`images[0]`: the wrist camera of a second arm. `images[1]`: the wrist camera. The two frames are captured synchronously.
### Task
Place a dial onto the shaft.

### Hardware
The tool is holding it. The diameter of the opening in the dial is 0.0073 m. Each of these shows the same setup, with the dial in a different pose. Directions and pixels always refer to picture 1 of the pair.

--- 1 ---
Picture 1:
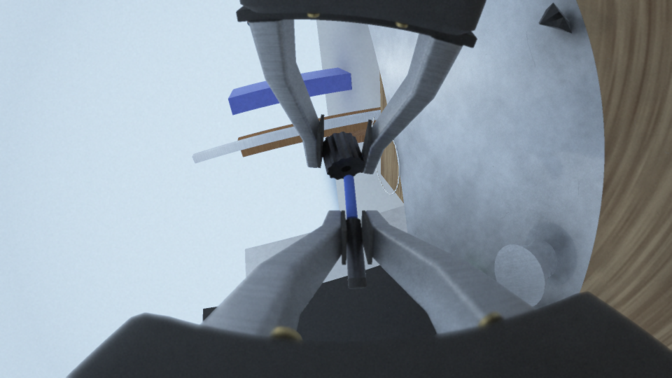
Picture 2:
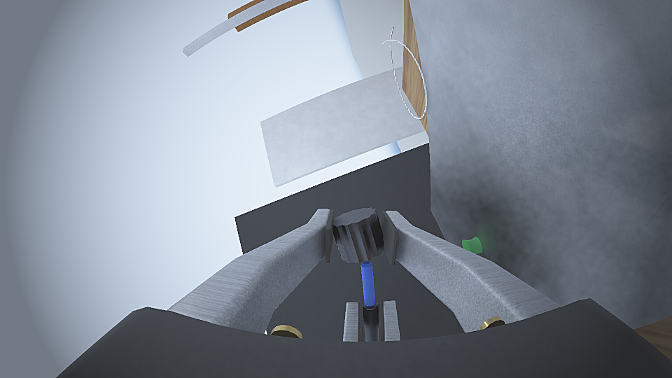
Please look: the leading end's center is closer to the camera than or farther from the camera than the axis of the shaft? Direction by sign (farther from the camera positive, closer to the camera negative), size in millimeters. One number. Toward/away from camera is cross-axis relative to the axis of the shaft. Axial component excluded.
1.2
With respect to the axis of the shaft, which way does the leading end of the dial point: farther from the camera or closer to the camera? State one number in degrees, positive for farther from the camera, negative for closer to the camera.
2
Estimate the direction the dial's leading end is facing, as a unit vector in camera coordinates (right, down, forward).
[0.22, 0.85, -0.47]

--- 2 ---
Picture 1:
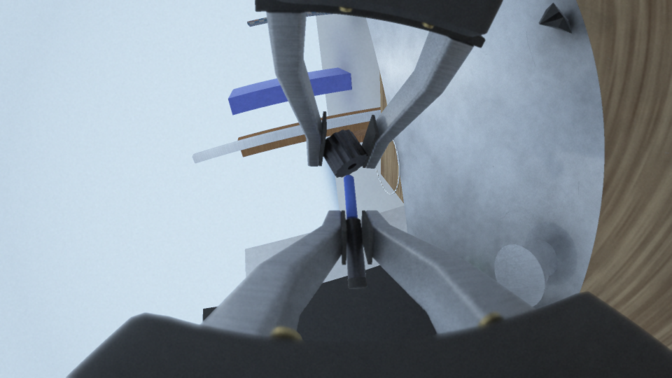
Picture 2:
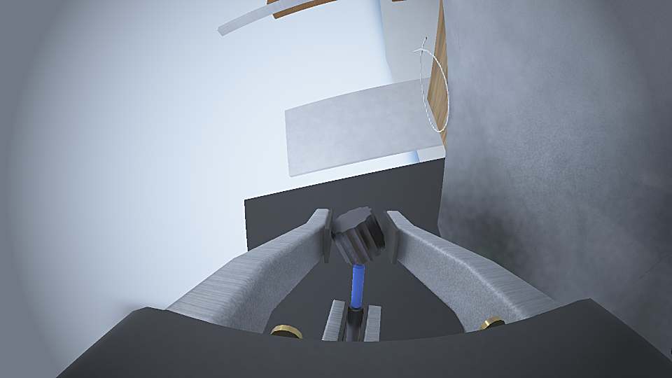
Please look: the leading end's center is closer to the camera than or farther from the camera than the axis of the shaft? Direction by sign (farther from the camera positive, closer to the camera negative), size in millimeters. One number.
1.7
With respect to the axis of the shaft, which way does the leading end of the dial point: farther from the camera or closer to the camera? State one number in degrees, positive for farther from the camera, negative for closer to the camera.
13
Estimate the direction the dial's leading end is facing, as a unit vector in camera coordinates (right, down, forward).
[0.49, 0.83, -0.28]
